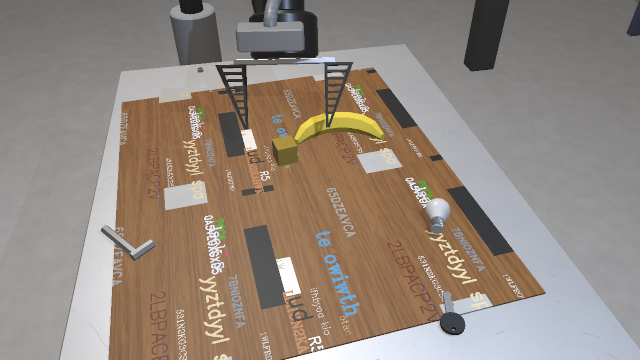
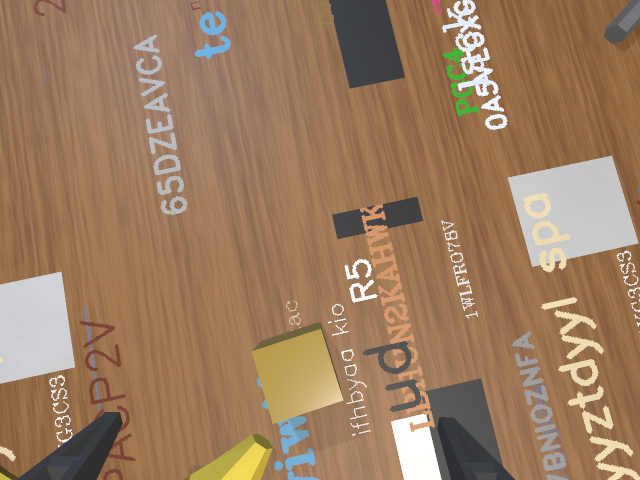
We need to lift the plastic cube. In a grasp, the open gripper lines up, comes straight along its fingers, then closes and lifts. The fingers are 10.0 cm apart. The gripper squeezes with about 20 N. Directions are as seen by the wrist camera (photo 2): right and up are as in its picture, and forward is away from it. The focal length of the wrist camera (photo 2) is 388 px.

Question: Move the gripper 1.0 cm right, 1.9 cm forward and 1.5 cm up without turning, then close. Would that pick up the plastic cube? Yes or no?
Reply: Yes

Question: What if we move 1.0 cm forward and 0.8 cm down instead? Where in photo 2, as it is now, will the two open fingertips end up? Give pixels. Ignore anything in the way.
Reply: (136, 426) and (429, 431)

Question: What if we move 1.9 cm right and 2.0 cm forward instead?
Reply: (201, 392) and (472, 396)

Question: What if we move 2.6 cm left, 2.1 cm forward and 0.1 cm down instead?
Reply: (79, 394) and (350, 399)

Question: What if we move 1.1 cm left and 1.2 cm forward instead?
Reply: (106, 402) and (396, 407)

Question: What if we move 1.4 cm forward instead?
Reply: (142, 399) and (425, 403)
